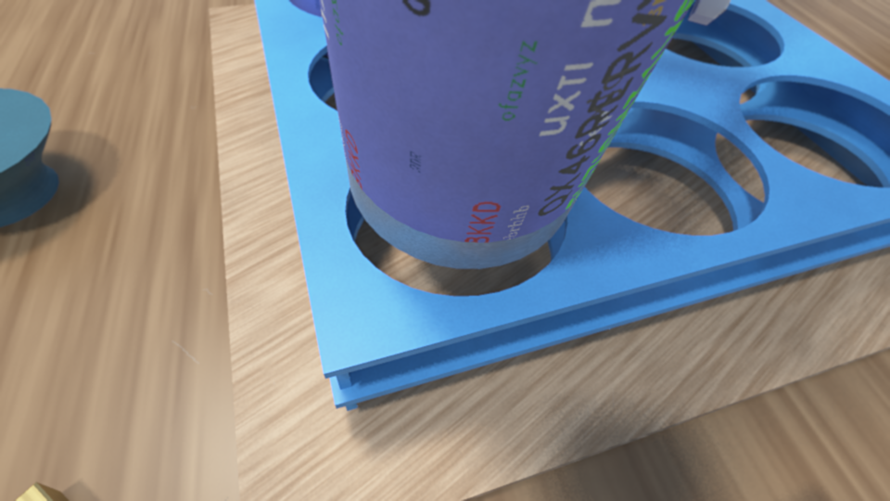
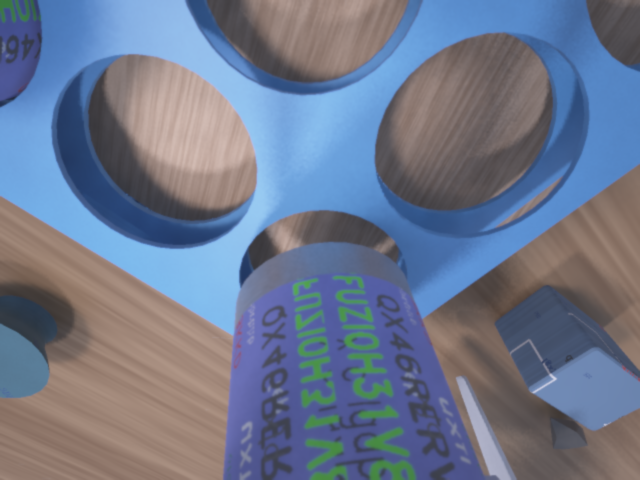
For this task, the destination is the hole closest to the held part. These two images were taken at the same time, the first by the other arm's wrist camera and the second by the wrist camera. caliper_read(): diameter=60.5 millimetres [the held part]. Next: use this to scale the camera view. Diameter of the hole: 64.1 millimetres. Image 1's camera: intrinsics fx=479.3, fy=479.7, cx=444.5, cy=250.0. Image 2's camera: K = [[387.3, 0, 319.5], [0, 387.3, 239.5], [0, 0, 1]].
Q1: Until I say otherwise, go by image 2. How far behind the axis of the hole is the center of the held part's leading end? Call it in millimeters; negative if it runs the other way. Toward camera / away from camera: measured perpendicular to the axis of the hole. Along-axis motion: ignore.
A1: -0.7
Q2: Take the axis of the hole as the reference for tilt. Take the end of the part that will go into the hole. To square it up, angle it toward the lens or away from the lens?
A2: Away from the lens
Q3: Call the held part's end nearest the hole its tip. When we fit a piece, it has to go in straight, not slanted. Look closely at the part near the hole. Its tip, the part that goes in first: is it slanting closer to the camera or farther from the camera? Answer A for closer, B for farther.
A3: A
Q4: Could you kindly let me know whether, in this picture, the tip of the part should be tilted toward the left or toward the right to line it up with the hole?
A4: The tip should be tilted toward the right.
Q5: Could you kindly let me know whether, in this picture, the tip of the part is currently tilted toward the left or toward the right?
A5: The tip is tilted toward the left.
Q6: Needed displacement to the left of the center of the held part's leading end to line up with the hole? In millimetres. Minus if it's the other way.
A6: +0.1
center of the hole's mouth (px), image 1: (457,203)
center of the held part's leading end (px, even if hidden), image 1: (461,171)
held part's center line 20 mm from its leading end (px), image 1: (471,119)
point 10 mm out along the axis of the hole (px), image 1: (459,177)
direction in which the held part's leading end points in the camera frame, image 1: [-0.08, 0.46, 0.88]
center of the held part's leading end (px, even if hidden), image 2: (323,304)
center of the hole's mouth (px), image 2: (323,285)
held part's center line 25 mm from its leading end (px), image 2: (332,366)
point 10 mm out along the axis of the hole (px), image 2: (322,302)
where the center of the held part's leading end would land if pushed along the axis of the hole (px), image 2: (323,283)
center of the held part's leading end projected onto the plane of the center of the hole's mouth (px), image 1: (458,201)
